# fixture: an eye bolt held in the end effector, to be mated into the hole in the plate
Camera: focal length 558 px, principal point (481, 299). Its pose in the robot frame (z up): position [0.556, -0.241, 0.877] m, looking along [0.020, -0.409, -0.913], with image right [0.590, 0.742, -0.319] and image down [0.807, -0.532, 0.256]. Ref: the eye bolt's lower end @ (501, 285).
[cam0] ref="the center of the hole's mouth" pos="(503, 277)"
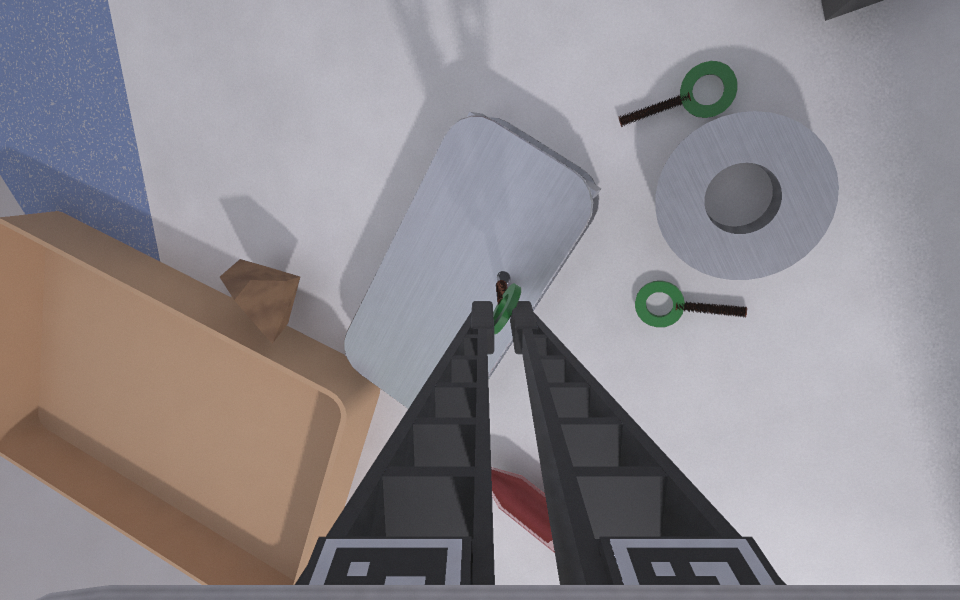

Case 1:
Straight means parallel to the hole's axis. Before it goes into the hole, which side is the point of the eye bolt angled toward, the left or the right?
It's angled toward the left.

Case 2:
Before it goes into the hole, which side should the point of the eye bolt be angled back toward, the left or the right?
It should be angled back toward the right.

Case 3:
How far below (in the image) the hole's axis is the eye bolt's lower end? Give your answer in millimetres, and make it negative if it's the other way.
2

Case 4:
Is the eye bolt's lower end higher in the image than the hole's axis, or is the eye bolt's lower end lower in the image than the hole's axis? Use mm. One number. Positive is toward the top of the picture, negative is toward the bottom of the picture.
-2

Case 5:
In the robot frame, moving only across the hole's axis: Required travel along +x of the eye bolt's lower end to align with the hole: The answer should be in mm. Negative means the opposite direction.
-2

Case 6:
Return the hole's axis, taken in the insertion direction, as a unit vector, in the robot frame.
[0.00, 0.00, -1.00]

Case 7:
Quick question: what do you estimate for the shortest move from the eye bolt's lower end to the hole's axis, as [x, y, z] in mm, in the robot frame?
[-1.6, 2.0, 0.0]

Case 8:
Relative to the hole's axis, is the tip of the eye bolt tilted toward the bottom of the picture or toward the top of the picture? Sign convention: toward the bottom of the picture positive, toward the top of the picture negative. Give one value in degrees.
-1

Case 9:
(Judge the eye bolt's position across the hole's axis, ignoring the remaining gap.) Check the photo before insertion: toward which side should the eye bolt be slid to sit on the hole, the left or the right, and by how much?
The right, 1 mm

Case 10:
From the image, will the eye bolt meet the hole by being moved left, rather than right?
No
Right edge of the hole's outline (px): (509, 278)
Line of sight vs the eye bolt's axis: 15 deg
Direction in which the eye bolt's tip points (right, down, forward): [0.00, -0.28, 0.96]
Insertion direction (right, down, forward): [0.32, -0.26, 0.91]
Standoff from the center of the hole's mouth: 1 mm
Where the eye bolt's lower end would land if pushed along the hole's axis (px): (501, 284)
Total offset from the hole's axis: 3 mm
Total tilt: 19 deg
